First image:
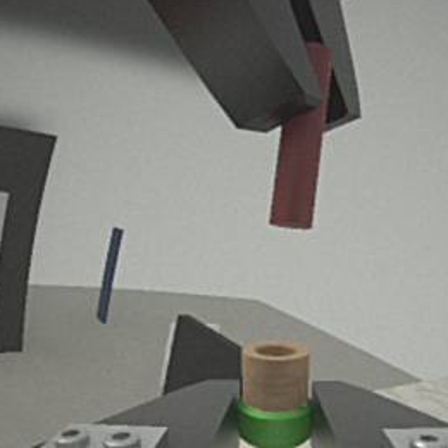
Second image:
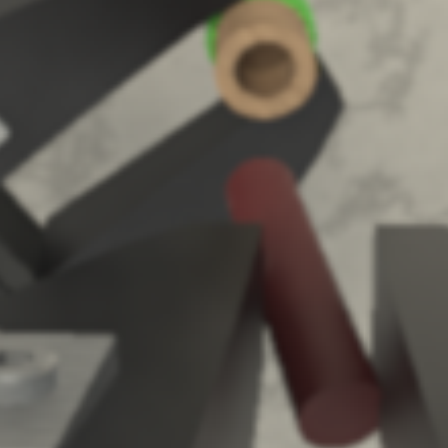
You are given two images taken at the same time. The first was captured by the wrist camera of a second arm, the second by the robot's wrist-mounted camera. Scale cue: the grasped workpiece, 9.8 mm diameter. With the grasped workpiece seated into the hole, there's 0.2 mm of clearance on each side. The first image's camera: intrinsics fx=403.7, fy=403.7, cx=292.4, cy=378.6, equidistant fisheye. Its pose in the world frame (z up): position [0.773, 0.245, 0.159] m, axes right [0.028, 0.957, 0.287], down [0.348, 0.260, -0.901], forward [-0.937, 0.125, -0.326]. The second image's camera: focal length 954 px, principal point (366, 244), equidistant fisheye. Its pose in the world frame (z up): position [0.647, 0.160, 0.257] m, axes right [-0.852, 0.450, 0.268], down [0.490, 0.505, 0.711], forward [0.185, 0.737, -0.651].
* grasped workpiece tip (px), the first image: (290, 226)
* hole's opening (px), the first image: (276, 349)
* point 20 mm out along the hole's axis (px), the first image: (277, 268)
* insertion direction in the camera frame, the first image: [-0.03, 0.94, 0.35]
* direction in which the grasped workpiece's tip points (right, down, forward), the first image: [-0.11, 0.96, 0.24]
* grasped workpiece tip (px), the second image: (260, 188)
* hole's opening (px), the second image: (265, 71)
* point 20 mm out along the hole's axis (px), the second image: (271, 126)
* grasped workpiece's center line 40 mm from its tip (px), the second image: (330, 380)
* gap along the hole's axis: 30.2 mm
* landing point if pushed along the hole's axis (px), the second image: (252, 97)
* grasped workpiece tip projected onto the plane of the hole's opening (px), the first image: (287, 354)
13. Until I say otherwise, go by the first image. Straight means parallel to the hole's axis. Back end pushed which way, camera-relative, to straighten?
Toward the camera.
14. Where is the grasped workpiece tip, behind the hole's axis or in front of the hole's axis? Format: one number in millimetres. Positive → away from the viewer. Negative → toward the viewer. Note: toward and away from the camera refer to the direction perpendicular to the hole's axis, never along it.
-4.3
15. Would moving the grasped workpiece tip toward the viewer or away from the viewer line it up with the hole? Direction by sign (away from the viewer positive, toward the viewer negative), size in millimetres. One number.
4.3
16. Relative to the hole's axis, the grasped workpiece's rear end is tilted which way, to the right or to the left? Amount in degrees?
right, 5 degrees
